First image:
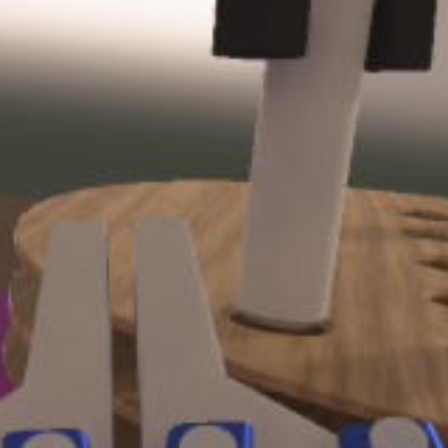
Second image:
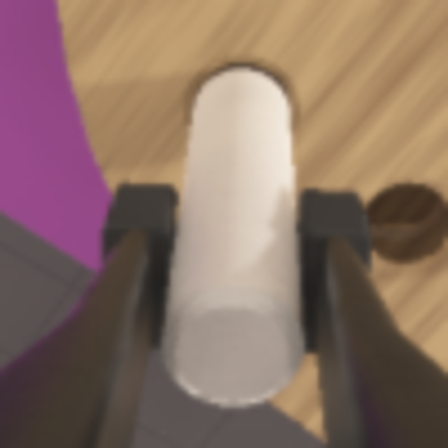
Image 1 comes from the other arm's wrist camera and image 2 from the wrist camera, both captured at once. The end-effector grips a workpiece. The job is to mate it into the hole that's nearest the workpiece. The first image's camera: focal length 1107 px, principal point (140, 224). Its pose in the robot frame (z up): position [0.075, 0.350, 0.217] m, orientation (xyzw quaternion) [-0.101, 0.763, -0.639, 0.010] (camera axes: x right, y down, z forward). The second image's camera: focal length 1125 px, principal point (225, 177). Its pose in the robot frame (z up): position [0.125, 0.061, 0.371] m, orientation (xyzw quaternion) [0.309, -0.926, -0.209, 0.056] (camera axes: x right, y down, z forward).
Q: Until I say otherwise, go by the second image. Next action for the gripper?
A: It's lined up and straight, so push it straight in.
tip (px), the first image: (278, 317)
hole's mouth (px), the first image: (278, 318)
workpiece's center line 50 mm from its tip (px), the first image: (313, 71)
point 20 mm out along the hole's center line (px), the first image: (292, 222)
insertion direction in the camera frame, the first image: [-0.11, 0.98, 0.18]
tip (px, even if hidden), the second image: (241, 110)
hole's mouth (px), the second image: (241, 110)
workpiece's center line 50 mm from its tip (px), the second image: (237, 225)
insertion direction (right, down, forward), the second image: [0.03, -0.42, 0.91]
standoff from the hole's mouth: 0 mm
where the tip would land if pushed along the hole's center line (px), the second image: (241, 110)
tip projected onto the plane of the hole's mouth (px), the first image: (278, 318)
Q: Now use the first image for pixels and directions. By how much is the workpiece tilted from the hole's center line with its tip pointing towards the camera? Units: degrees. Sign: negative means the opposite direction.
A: 0
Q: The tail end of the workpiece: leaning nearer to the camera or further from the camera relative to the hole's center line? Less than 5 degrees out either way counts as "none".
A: none
